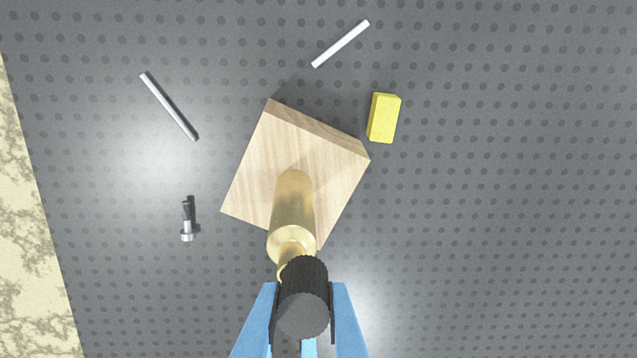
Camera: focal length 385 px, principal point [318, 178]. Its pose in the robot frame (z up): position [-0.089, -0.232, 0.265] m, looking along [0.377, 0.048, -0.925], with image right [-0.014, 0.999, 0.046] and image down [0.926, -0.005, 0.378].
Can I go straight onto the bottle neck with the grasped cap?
Not yet. Tilt the grasped cap's tail end 2.8° right and 7.0° farther from the camera, pivoting on its leading end. Move the grasped cap 6.0 mm left and 1.2 mm farther from the camera. Then guide it straight on.
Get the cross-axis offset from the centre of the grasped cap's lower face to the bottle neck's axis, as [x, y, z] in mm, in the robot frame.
[1.2, -6.0, 0.0]
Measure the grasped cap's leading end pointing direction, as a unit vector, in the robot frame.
[0.12, 0.05, -0.99]
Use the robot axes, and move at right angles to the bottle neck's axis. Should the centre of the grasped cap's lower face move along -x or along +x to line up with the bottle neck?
+x
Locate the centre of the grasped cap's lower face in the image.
[305, 275]
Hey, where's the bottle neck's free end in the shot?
[290, 275]
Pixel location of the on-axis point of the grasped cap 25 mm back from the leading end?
[303, 311]
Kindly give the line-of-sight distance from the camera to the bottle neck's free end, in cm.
16.2 cm
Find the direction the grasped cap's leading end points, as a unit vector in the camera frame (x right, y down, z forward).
[0.00, -0.26, 0.97]
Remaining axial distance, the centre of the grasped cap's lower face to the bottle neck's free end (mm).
1.3 mm
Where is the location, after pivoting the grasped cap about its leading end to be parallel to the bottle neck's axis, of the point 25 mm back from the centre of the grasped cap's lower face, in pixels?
[306, 319]
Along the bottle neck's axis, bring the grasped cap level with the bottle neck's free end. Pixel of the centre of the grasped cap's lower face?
[305, 273]
